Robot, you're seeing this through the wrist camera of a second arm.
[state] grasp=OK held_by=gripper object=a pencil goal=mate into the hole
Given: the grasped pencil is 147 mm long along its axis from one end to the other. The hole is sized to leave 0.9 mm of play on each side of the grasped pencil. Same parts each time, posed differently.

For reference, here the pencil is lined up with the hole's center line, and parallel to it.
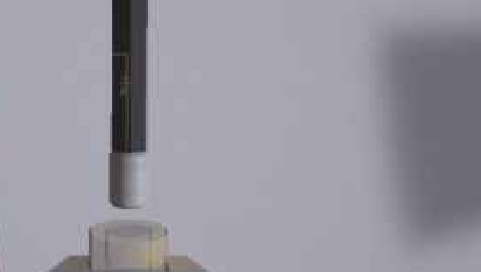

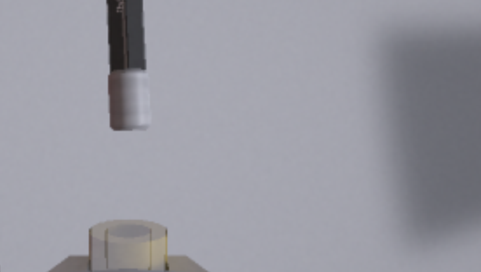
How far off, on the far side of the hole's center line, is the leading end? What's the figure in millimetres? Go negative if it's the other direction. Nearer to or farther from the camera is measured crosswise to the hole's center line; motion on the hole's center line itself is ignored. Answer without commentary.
-4.3
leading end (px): (130,130)

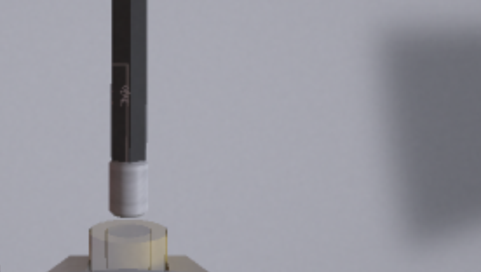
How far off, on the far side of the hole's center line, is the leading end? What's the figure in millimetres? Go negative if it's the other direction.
0.5
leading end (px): (128,213)
